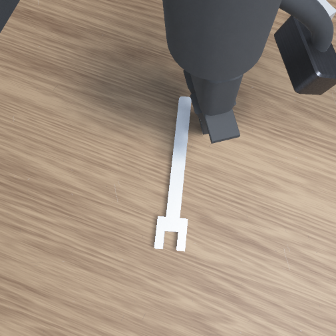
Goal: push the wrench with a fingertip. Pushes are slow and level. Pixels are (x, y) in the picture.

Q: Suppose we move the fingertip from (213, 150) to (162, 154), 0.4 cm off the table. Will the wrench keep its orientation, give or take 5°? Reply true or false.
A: false
